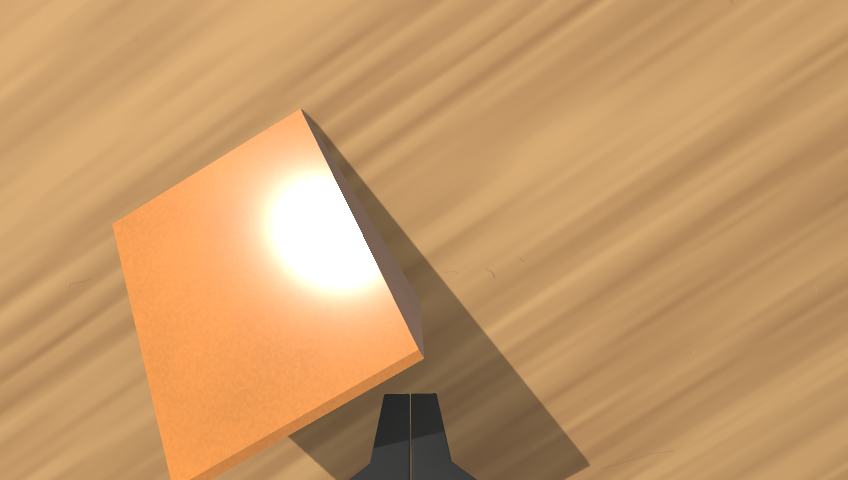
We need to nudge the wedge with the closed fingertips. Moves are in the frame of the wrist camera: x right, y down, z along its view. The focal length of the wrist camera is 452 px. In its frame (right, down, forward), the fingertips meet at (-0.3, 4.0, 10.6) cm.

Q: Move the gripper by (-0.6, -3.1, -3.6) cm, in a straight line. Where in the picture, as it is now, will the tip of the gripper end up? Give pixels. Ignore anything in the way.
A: (364, 299)

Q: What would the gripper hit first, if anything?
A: The wedge
